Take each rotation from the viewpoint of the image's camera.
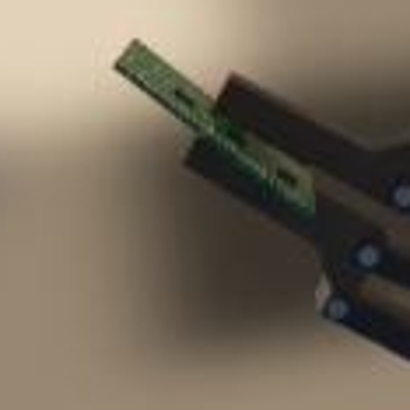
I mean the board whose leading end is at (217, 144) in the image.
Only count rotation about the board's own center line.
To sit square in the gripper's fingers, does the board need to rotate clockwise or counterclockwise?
counterclockwise
